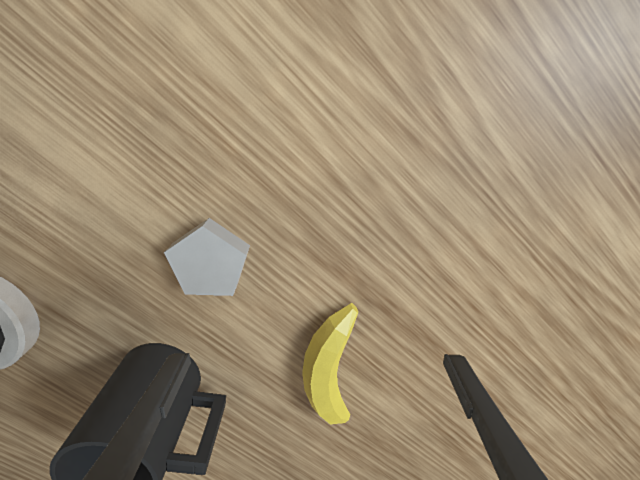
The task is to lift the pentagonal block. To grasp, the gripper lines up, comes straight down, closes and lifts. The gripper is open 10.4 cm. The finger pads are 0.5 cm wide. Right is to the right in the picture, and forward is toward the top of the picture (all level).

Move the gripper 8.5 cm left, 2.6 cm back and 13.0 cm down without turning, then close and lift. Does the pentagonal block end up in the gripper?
Yes
